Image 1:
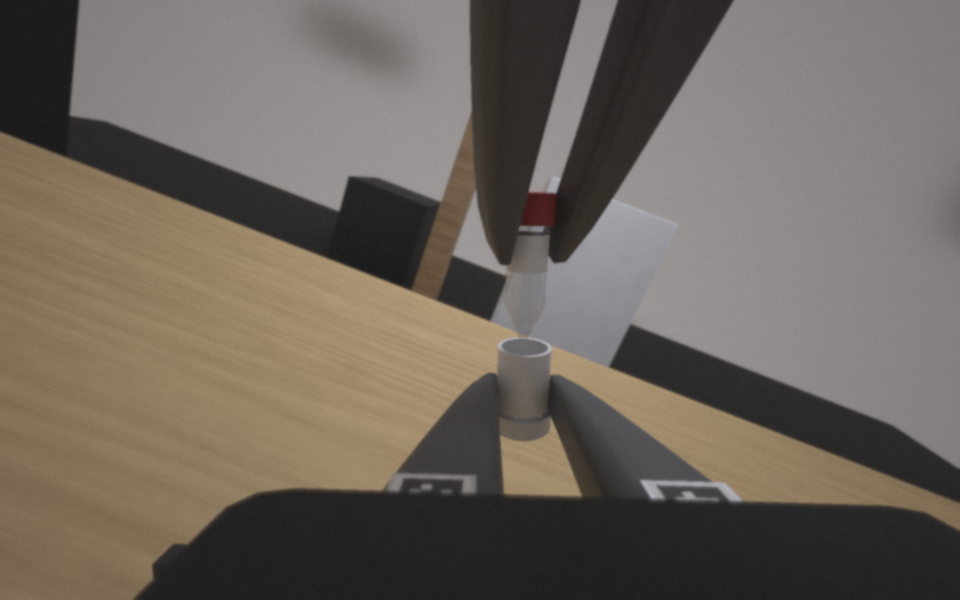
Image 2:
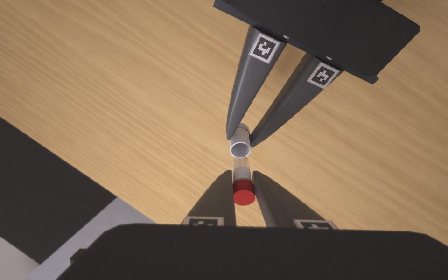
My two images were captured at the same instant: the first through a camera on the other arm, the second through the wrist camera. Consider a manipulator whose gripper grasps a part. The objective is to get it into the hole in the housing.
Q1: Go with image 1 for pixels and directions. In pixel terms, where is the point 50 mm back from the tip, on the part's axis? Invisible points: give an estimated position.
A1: (530, 207)

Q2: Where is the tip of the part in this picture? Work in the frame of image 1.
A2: (522, 338)

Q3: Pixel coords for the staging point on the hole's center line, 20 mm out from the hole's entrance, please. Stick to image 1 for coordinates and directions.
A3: (527, 296)

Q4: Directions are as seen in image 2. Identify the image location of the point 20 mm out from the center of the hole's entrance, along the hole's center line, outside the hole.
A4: (241, 163)

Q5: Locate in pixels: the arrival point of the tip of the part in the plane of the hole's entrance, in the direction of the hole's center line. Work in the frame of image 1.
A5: (522, 345)

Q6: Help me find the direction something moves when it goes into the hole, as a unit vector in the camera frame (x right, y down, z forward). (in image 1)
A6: [-0.02, 0.96, 0.27]

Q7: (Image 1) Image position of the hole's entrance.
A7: (524, 346)

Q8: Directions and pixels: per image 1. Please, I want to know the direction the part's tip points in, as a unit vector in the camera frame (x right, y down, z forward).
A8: [-0.02, 0.96, 0.27]

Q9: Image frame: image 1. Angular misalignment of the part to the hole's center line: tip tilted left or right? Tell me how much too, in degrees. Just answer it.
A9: 0°

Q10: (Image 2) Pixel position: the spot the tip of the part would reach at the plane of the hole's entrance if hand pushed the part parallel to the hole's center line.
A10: (240, 151)

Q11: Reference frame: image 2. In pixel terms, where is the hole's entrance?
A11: (240, 150)

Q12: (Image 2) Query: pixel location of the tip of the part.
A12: (240, 153)

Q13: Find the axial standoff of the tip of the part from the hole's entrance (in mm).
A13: 3 mm

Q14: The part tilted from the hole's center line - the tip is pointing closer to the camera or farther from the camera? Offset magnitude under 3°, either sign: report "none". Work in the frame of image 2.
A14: none
